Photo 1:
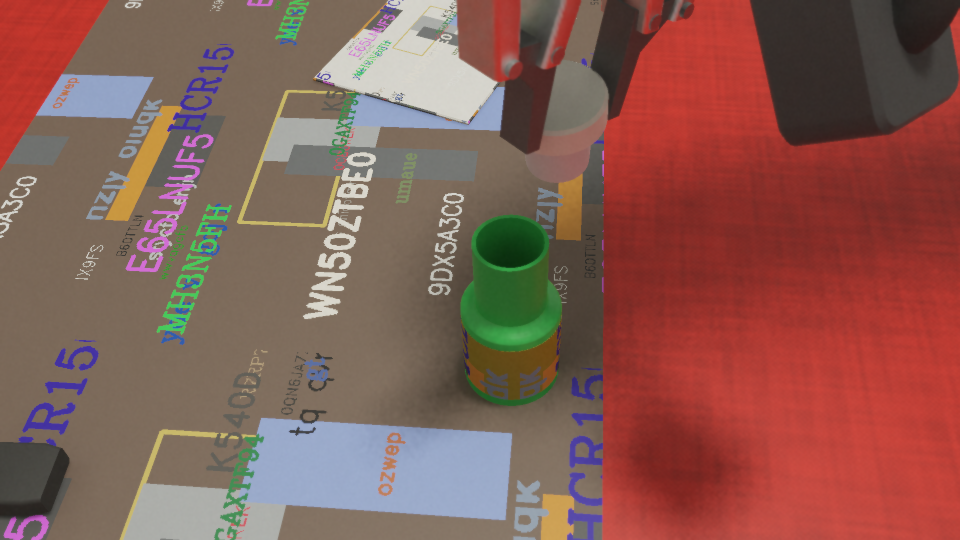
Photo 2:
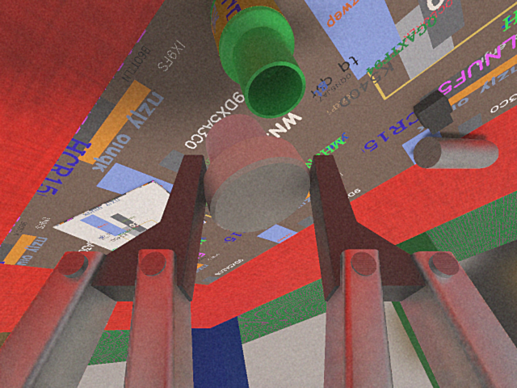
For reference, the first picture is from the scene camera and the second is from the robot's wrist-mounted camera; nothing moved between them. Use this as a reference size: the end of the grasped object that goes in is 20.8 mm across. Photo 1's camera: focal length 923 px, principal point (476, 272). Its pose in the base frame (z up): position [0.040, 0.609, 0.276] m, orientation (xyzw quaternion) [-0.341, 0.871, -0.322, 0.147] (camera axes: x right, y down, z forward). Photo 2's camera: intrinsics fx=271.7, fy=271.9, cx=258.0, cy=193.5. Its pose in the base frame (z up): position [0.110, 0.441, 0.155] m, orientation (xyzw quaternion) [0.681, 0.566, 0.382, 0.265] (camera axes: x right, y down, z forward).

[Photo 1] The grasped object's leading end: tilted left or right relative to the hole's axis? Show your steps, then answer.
Leading end at (557, 158)
20 mm back along its center line: (556, 112)
If it were straight, that would be at (559, 105)
The difference has a component of 3.3 px left
At about 3.52 px/mm, that's 3.3 / 3.52 = 0.9 mm
Its tail end leans asin(0.9 / 20) = 3° that way, so its leading end points right
Final answer: Right
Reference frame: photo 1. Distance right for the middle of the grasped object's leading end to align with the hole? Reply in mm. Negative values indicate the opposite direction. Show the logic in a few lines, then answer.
Leading end at (557, 158), hole at (510, 242)
Gap along the axis ≈ 22.5 mm
Pushed straight in, it lands at (555, 211)
Its miss has a component of 44.5 px right
Scale that way ≈ 3.17 px/mm
Offset = 44.5 / 3.17 = 14.0 mm
Final answer: -14.0
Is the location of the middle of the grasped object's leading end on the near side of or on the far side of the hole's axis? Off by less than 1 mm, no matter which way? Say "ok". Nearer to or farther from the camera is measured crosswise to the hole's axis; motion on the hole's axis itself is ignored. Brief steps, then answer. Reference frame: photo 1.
Photo 1: leading end at (557, 158), hole at (510, 242)
Photo 2: leading end at (234, 140), hole at (275, 92)
Let g be the gap along the axis, d the offset away from photo 1's camera, and s the offset to the right in photo 1
s ≈ 14.1 mm
In photo 1 it looks 25.2 mm out along the axis: 0.68 g + 0.73 d - 0.03 s = 25.2
In photo 2 it looks -18.1 mm across the axis (right is positive): -0.93 d - 0.37 s = -18.1
Solving: g = 22.8 mm, d = 13.9 mm
Final answer: Far side
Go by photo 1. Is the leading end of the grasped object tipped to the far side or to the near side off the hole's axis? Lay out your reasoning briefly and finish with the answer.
Leading end at (557, 158)
20 mm back along its center line: (556, 112)
If it were straight, that would be at (559, 105)
The difference has a component of 6.3 px to the near side
At about 2.22 px/mm, that's 6.3 / 2.22 = 2.8 mm
Its tail end leans asin(2.8 / 20) = 8° that way, so its leading end points to the far side
Final answer: Far side
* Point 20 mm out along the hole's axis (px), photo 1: (509, 195)
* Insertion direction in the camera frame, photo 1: [0.04, 0.66, 0.75]
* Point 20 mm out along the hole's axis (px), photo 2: (290, 126)
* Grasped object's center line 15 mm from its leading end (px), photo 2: (249, 170)
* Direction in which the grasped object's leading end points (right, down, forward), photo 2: [-0.35, -0.72, 0.60]
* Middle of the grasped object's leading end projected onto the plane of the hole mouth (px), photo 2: (224, 99)
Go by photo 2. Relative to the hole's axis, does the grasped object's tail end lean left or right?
Right
